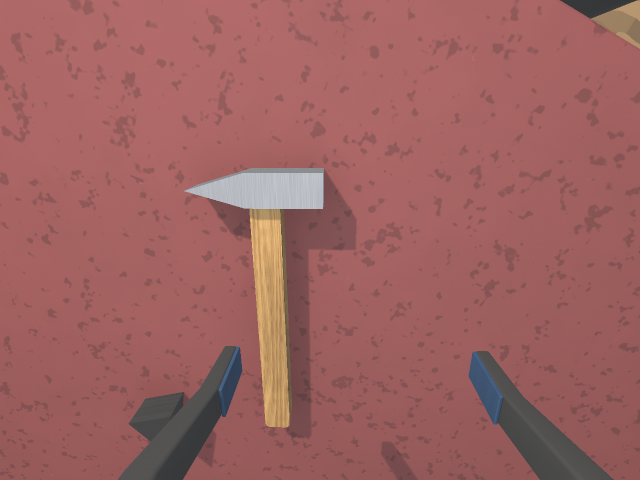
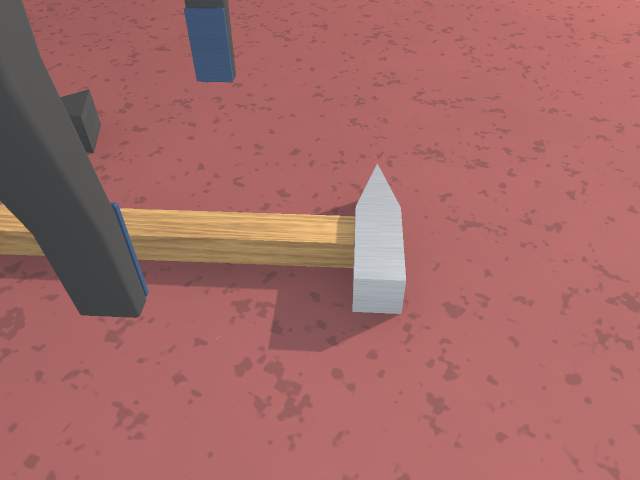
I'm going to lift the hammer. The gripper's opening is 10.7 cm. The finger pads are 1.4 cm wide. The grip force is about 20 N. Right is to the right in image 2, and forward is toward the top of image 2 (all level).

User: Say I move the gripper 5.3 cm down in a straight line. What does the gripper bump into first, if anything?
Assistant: Nothing
